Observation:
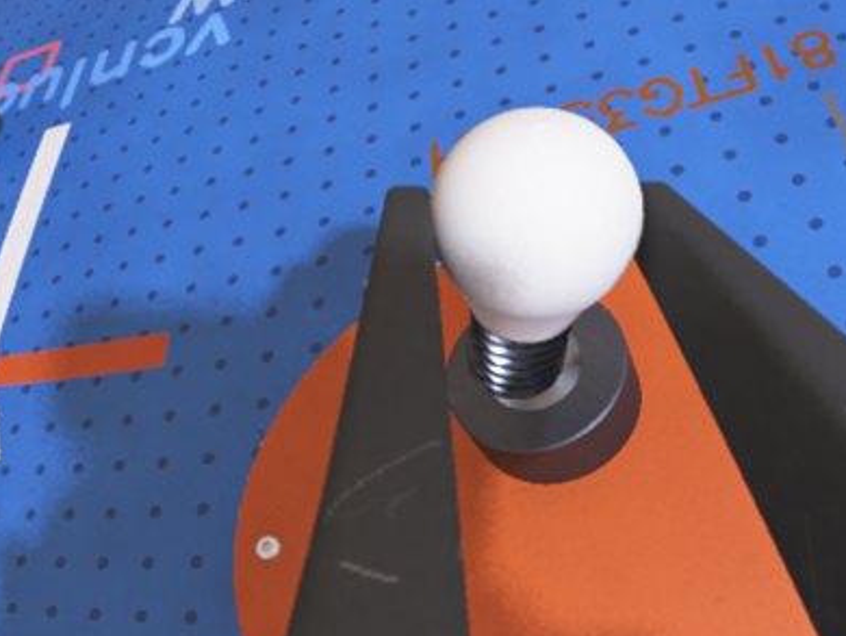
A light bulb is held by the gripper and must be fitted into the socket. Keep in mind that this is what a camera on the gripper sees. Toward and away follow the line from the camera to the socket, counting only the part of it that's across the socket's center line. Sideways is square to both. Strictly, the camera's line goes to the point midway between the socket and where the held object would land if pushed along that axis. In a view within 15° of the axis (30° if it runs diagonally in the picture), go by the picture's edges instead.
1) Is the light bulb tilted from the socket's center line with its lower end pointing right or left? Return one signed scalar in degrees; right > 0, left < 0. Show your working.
Lower end at (514, 362)
30 mm back along its center line: (536, 212)
If it were straight, that would be at (445, 244)
The difference has a component of 95.0 px right
At about 8.6 px/mm, that's 95.0 / 8.6 = 11.0 mm
Its rear end leans asin(11.0 / 30) = 22° that way, so its lower end points left
Answer: -22
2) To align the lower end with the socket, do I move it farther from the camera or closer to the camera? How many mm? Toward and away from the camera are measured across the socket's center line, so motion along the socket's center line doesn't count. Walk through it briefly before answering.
Lower end at (514, 362), socket at (533, 365)
Gap along the axis ≈ 12.4 mm
Pushed straight in, it lands at (536, 398)
Its miss has a component of 29.5 px closer to the camera
Scale that way ≈ 5.49 px/mm
Offset = 29.5 / 5.49 = 5.4 mm
Answer: 5.4 mm farther
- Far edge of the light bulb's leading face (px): (495, 328)
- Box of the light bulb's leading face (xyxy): [467, 325, 561, 401]
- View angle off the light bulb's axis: 36 degrees
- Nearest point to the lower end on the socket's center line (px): (512, 327)
